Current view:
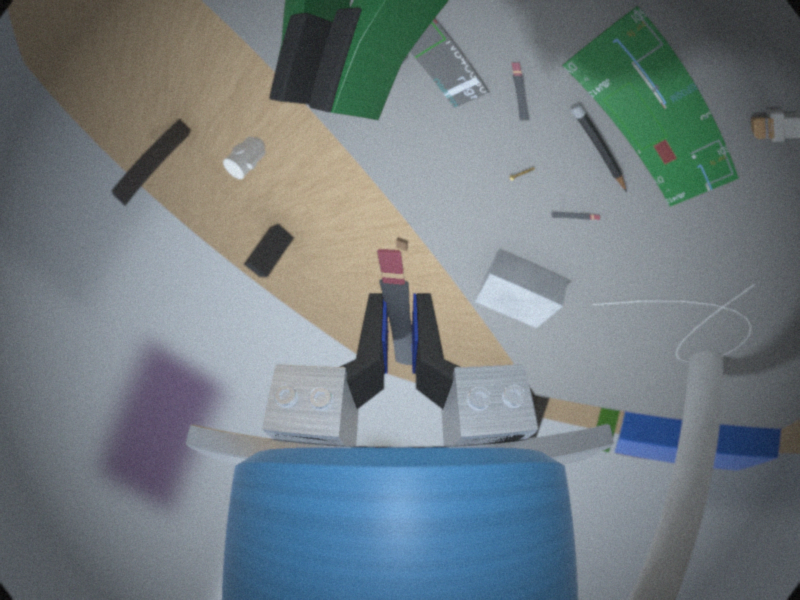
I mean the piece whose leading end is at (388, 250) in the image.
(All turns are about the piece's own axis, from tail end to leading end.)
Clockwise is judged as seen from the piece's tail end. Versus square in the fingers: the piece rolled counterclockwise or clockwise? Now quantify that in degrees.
14° counterclockwise
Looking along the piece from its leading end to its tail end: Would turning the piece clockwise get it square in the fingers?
no
